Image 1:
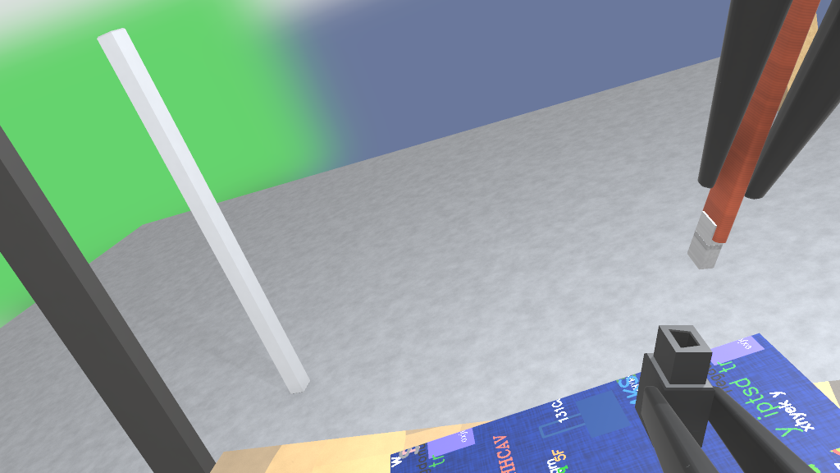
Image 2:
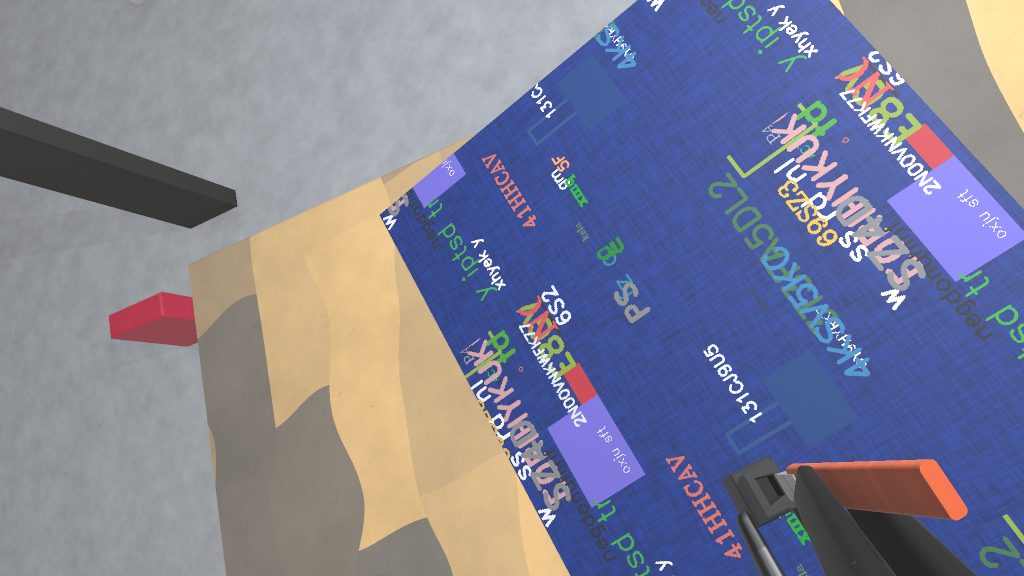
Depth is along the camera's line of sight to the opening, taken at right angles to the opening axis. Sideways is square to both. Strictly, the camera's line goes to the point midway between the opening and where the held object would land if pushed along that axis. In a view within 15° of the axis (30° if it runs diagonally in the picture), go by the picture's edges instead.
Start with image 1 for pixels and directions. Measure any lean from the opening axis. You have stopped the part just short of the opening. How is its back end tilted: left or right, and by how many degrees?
Right, 7°
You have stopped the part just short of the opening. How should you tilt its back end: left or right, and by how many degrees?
Left, 7°
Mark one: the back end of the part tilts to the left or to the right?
right
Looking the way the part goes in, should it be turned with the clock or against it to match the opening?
With it
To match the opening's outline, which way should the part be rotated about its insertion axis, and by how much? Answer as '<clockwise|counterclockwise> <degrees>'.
clockwise 3
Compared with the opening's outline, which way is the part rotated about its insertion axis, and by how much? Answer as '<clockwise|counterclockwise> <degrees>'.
counterclockwise 3
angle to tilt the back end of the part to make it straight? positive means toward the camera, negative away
-5°
